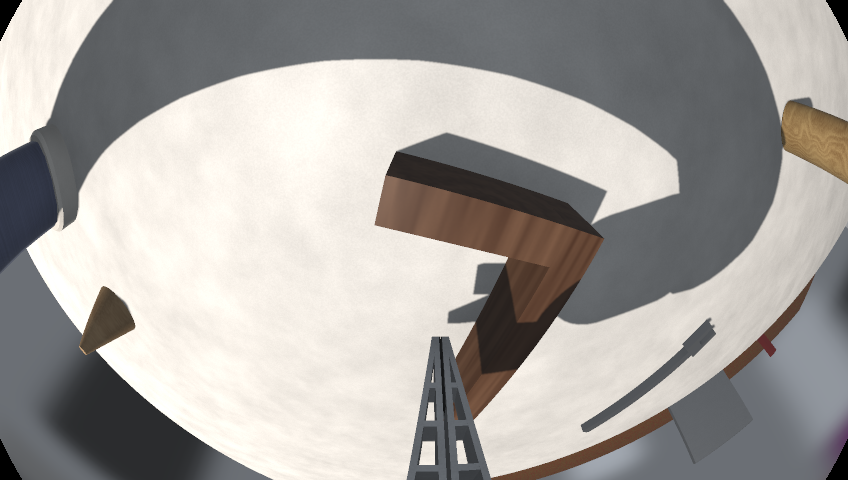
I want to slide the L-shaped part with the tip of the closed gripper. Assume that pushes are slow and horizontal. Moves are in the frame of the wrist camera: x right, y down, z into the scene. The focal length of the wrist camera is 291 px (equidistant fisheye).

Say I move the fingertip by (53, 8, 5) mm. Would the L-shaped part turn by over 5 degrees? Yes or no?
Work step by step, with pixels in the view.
The push goes from (439, 342) to (536, 348).
In the view, it goes mostly right.
The center of mass is at (492, 310).
The push's line passes below the center of mass.
Pushing right, below the center of mass, turns it counterclockwise.
Answer: Yes
